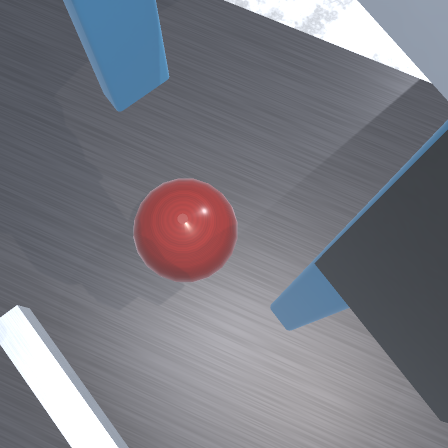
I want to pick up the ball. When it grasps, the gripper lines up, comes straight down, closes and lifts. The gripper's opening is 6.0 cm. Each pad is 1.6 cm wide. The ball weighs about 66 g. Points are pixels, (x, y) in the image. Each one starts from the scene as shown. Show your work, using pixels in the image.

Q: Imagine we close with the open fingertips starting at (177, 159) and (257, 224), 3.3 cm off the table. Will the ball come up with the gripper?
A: Way in: clear.
The fingers overlap it by 1.8 cm from their tips.
They meet a corner or a slope.
That's too steep for friction to hold.
Answer: No

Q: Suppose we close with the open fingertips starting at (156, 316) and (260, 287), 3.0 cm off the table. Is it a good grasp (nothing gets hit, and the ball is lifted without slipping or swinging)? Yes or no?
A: Way in: clear.
Between the pads: nothing. They close 0.5 cm to the side of it.
Answer: No
